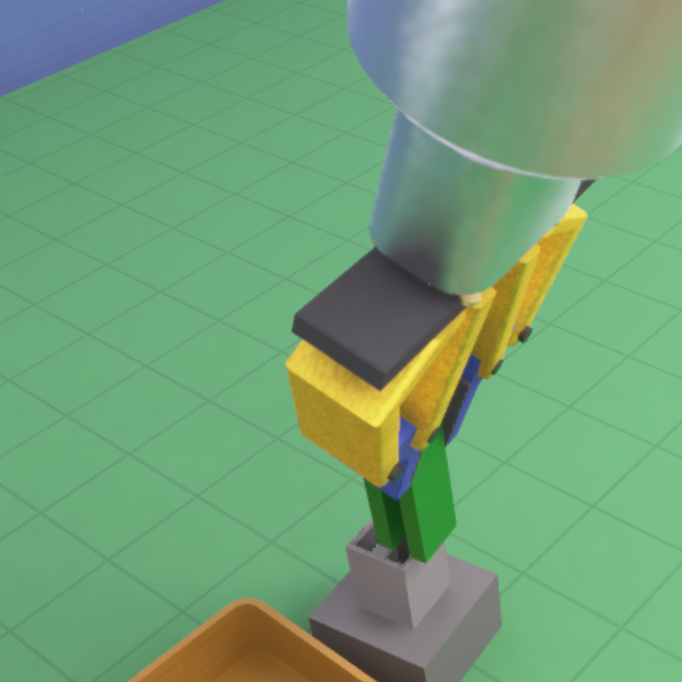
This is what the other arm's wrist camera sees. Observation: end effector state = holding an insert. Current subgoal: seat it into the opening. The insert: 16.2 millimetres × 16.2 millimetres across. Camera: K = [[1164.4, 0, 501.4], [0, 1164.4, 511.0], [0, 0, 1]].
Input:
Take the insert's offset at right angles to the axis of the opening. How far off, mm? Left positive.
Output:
-6.6 mm
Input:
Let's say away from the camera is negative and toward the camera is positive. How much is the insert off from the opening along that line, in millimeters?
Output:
+7.9 mm
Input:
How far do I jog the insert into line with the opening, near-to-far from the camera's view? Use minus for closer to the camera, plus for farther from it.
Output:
+7.9 mm
